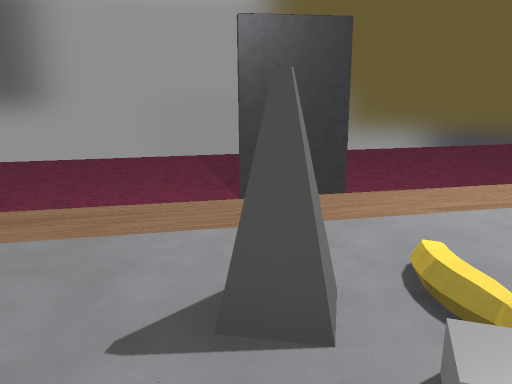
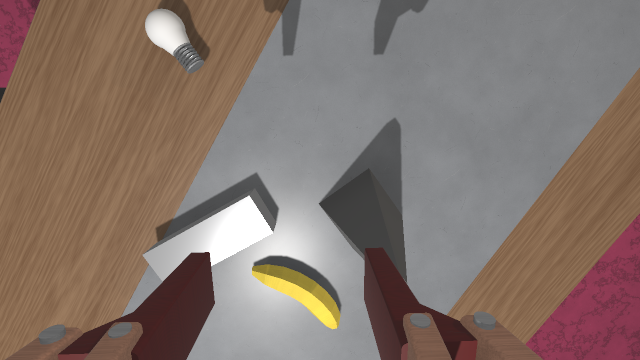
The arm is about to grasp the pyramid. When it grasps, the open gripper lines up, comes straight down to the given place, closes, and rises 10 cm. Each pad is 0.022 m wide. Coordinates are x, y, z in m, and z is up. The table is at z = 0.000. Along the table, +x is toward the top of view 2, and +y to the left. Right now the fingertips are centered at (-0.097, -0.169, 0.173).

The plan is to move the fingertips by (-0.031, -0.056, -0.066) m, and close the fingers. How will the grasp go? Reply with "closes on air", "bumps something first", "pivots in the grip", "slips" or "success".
success

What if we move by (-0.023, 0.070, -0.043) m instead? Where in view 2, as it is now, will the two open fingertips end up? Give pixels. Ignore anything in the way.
(107, 276) and (217, 273)

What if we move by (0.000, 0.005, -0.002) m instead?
(201, 276) and (351, 272)

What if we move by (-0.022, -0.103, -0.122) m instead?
(393, 219) and (465, 217)

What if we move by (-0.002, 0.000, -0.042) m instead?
(238, 239) and (350, 236)

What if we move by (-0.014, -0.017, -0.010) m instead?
(263, 294) and (398, 290)

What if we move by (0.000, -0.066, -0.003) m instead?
(382, 272) and (526, 268)

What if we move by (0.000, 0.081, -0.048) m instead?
(85, 232) and (196, 229)
